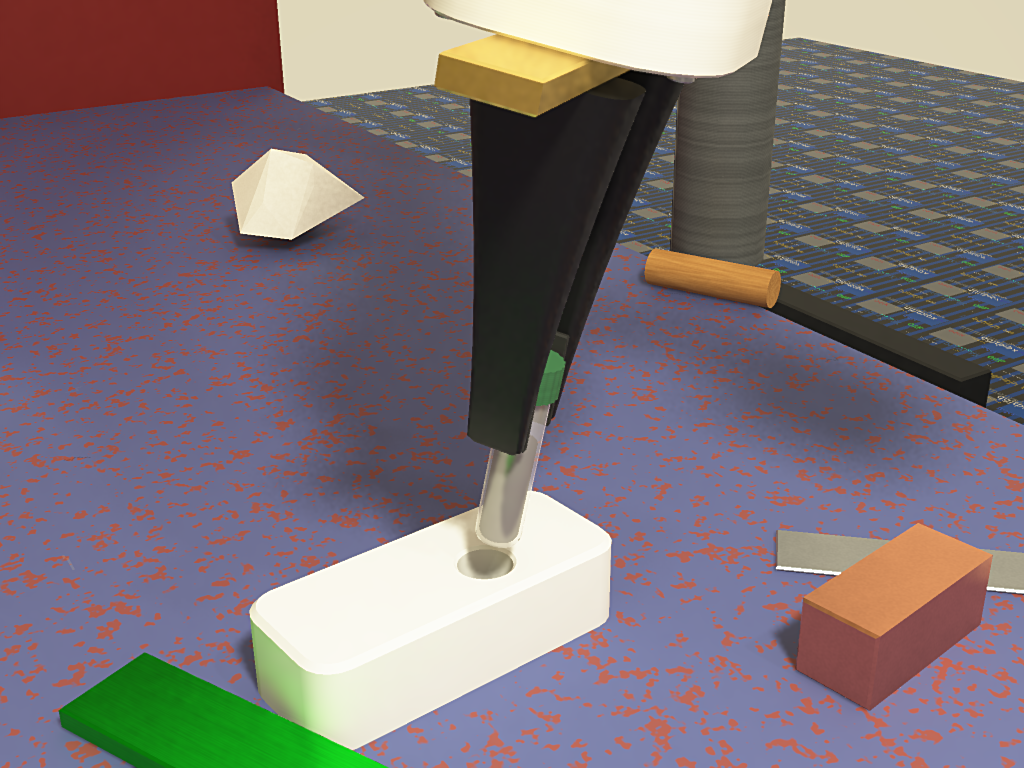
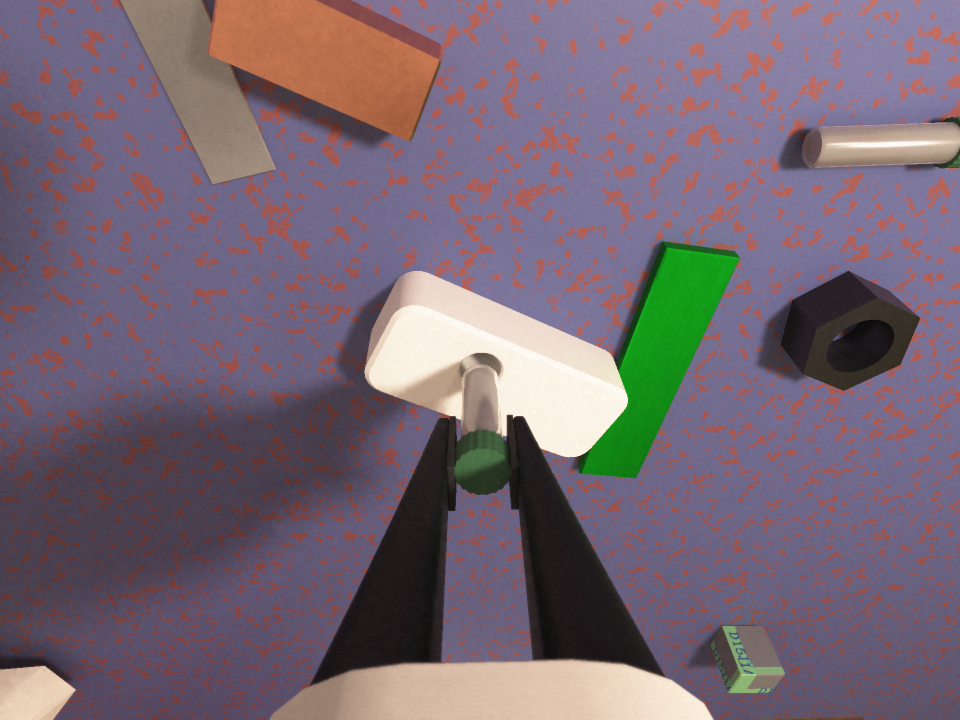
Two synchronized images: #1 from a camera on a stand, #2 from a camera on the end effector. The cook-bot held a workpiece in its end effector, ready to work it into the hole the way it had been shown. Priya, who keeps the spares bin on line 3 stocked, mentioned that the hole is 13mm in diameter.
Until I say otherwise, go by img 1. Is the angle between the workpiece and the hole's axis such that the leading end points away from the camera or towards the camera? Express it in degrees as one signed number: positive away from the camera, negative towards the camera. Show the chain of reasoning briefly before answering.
If it were straight, the workpiece would be seen about 58° from end-on
It's seen about 56° from end-on
Its tail end leans 58 - 56 = 2° towards the camera, so its leading end points away from the camera
Answer: 2
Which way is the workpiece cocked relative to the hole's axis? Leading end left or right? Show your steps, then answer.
Leading end at (497, 535)
20 mm back along its center line: (513, 460)
If it were straight, that would be at (496, 457)
The difference has a component of 16.6 px right
At about 4.58 px/mm, that's 16.6 / 4.58 = 3.6 mm
Its tail end leans asin(3.6 / 20) = 10° that way, so its leading end points left
Answer: Left
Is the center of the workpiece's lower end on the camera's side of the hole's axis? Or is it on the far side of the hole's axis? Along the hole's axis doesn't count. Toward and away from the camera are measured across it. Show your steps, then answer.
Img 1: leading end at (497, 535), hole at (485, 561)
Img 2: leading end at (480, 378), hole at (480, 371)
Let g be the gap along the axis, d the offset away from img 1's camera, and s the offset to the right in img 1
s ≈ 2.9 mm
In img 1 it looks 5.8 mm out along the axis: 0.84 g + 0.54 d = 5.8
In img 2 it looks -0.2 mm across the axis (right is positive): -0.93 d - 0.36 s = -0.2
Solving: g = 7.5 mm, d = -0.9 mm
Answer: Camera's side
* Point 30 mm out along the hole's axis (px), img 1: (483, 445)
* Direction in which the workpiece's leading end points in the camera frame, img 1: [-0.18, 0.88, 0.45]
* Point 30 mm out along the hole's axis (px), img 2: (485, 439)
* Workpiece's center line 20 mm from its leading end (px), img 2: (481, 414)
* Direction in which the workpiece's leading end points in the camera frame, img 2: [-0.01, -0.45, 0.90]
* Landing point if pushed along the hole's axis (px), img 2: (479, 363)
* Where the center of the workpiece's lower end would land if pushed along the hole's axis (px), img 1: (497, 563)
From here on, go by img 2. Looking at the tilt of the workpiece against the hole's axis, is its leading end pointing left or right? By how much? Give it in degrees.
1° right
